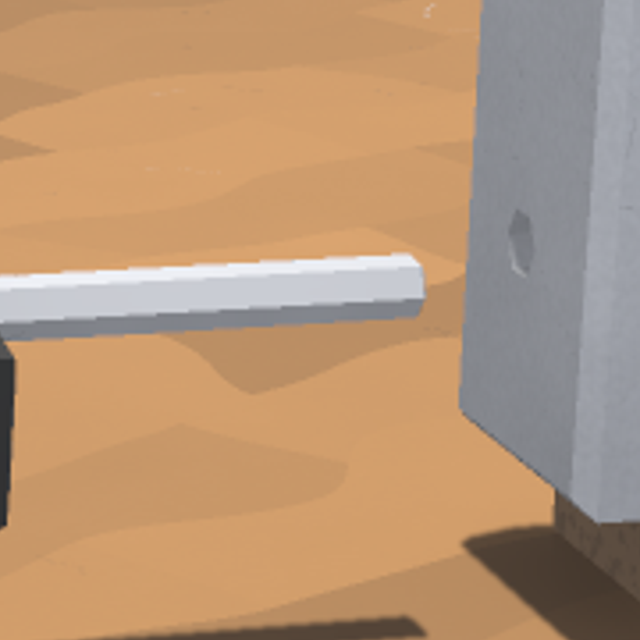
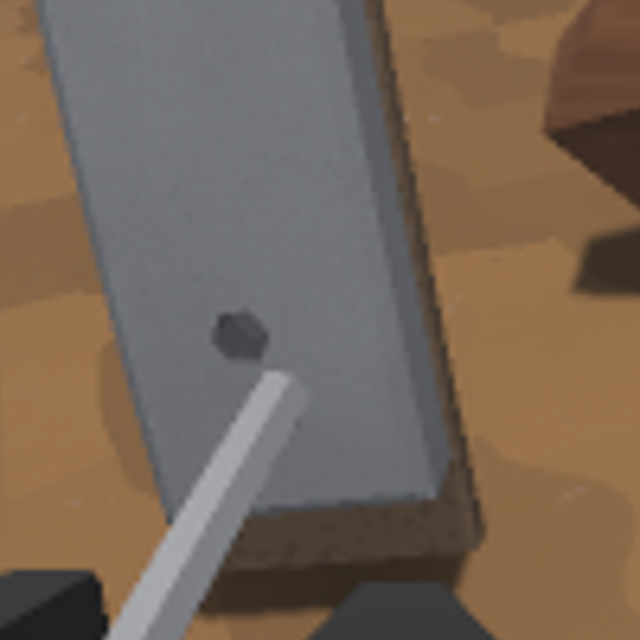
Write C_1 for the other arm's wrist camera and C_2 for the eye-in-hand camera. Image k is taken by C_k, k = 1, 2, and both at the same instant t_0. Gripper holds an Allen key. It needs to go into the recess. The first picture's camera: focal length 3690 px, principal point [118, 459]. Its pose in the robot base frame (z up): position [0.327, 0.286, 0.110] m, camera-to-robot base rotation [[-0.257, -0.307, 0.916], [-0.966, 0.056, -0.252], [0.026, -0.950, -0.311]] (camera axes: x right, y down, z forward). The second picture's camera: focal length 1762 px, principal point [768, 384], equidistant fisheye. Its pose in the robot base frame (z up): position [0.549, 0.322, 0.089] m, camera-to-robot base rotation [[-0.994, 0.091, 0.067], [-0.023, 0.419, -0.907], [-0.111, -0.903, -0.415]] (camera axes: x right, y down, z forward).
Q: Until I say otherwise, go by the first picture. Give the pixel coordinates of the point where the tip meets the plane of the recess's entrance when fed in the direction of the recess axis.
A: [553, 278]
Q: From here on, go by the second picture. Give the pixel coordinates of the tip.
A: [282, 394]
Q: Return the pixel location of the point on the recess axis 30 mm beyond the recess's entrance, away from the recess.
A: [143, 485]
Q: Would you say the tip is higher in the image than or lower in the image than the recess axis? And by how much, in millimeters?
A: Lower, 0.3 mm
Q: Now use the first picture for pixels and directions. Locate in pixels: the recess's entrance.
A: [521, 243]
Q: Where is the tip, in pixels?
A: [416, 285]
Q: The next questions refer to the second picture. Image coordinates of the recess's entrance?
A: [240, 338]
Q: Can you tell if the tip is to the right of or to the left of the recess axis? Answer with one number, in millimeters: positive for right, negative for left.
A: 7.3
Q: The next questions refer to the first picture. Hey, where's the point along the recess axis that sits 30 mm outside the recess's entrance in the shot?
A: [182, 260]
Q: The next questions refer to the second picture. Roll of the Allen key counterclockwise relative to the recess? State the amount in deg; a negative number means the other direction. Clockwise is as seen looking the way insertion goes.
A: -7
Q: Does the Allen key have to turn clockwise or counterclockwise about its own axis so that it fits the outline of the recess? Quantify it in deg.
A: Counterclockwise, 7°
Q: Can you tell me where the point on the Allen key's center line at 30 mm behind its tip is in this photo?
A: [183, 568]
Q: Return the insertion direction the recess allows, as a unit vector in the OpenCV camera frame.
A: [0.00, -0.42, 0.91]
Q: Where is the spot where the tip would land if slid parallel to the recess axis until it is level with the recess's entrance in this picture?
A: [313, 340]
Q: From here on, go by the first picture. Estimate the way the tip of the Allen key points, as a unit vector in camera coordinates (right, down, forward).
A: [0.96, -0.07, 0.27]
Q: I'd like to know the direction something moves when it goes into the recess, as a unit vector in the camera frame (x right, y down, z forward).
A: [0.96, -0.06, 0.27]
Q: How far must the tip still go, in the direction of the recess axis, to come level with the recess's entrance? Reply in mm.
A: 12.1 mm
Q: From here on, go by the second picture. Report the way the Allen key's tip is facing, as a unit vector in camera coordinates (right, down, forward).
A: [0.01, -0.42, 0.91]
